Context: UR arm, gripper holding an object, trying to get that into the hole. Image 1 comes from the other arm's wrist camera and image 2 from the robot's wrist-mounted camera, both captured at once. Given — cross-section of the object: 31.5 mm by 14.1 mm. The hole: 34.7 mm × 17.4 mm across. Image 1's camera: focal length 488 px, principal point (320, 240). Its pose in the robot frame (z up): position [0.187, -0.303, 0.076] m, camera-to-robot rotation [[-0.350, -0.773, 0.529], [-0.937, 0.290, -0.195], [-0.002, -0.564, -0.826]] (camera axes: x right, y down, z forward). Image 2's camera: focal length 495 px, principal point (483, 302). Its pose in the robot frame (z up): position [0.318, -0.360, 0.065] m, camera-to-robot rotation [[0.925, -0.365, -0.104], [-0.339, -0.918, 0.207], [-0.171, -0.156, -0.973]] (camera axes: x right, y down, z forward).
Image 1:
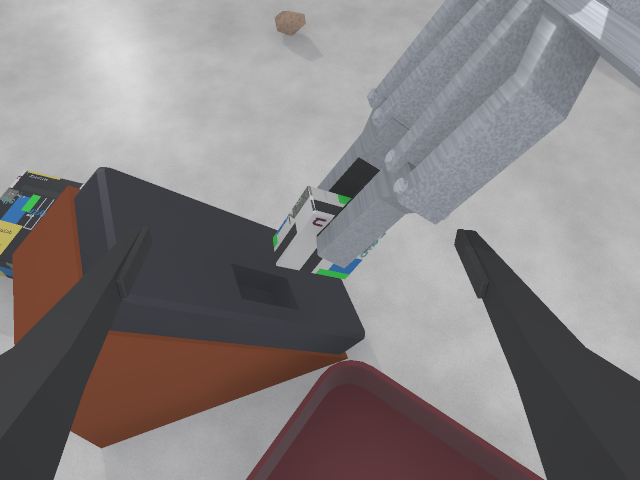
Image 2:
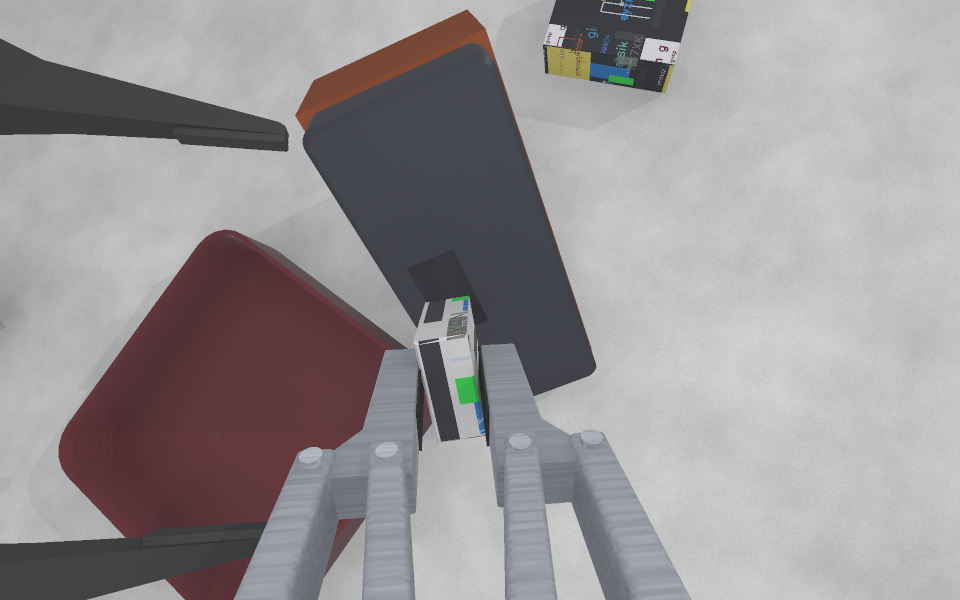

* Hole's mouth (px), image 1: (266, 287)
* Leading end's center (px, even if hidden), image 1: (308, 260)
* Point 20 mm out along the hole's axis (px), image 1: (299, 260)
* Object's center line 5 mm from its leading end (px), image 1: (314, 252)
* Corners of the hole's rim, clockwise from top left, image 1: (230, 263), (287, 278), (299, 310), (241, 298)
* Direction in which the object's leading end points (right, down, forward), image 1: [-0.48, 0.62, 0.62]
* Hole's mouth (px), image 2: (449, 295)
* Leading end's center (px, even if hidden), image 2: (456, 342)
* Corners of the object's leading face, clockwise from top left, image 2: (428, 303), (467, 297), (482, 379), (446, 385)
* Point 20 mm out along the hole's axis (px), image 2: (455, 331)
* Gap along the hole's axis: 23 mm
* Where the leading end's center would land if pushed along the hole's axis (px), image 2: (449, 301)
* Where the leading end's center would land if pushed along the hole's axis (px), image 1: (271, 290)
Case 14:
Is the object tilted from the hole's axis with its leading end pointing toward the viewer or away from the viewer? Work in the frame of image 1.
Away
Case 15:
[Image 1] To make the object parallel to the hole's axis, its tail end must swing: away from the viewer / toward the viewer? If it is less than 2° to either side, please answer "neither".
Away
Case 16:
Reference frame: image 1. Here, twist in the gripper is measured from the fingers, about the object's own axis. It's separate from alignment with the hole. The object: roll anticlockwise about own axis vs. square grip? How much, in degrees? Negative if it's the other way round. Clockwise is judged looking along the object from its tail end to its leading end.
8
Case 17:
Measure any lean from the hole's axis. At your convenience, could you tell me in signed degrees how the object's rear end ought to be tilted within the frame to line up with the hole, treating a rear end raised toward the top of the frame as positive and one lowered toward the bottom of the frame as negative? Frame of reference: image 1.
-10°
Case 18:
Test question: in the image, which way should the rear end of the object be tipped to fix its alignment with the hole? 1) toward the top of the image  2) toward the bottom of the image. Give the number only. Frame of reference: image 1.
2
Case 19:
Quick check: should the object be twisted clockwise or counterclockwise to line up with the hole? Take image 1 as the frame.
counterclockwise
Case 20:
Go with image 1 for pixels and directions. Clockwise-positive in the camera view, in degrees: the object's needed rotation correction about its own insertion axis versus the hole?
-13°
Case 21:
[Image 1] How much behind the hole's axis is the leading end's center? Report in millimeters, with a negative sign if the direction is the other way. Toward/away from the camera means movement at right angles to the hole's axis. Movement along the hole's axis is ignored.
2
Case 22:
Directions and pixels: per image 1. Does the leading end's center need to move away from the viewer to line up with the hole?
No
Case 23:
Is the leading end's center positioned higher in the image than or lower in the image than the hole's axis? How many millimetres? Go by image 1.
2 mm lower
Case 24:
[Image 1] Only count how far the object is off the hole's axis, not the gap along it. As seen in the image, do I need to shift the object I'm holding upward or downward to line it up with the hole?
upward
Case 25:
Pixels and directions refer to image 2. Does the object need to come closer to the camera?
Yes.
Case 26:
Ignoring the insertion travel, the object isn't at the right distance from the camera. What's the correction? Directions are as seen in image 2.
Bring it closer to the camera.
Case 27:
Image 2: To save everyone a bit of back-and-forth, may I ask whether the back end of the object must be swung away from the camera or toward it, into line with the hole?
Away
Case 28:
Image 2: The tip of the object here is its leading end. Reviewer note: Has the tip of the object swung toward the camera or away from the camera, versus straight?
The tip has swung 18° away from the camera.
